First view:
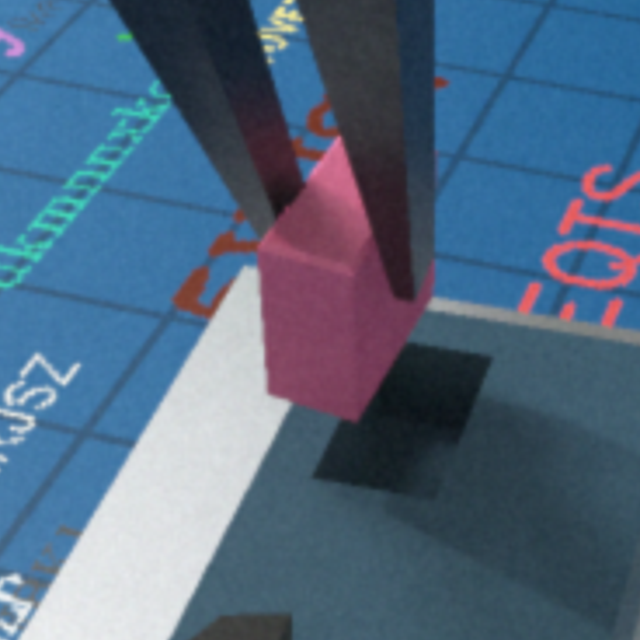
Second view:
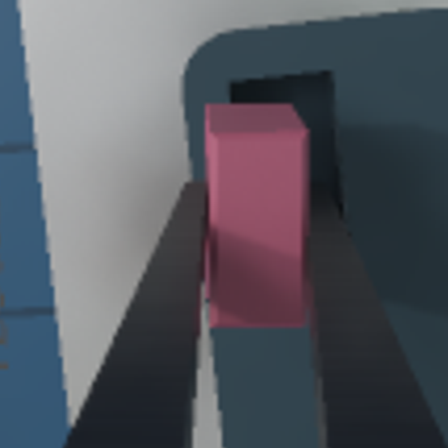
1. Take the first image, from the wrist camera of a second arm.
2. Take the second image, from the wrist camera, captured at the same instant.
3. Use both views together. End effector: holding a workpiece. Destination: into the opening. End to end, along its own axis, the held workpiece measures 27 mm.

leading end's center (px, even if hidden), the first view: x=353, y=348
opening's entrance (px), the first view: x=406, y=414
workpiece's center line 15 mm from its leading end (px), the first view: x=351, y=265
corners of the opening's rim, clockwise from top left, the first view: x=379, y=337, x=493, y=356, x=435, y=500, x=311, y=478
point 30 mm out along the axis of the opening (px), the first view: x=399, y=240
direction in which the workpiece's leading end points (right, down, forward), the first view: [-0.07, 0.70, 0.71]
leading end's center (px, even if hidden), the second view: x=247, y=187
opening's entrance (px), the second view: x=290, y=169
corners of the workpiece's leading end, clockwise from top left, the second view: x=211, y=108, x=284, y=108, x=283, y=264, x=211, y=265
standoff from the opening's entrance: 11.0 mm
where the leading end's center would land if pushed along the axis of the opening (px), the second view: x=248, y=177
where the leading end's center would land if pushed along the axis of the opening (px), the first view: x=356, y=409
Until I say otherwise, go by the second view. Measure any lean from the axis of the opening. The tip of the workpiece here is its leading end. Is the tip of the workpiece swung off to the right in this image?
No.
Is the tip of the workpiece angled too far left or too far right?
Too far left
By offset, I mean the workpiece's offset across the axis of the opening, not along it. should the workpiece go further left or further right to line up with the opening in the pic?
further right
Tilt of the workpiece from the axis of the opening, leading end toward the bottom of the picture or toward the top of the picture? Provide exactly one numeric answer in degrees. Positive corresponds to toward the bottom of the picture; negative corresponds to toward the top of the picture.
-4
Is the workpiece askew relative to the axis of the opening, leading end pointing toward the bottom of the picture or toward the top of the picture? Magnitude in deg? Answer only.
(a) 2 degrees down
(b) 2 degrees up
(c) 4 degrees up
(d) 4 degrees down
c
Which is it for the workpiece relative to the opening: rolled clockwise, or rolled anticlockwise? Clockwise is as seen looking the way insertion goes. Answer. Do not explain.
clockwise
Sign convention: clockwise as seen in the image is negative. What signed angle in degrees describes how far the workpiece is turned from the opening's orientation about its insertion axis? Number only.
-6
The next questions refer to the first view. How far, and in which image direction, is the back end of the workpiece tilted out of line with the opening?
2° to the right
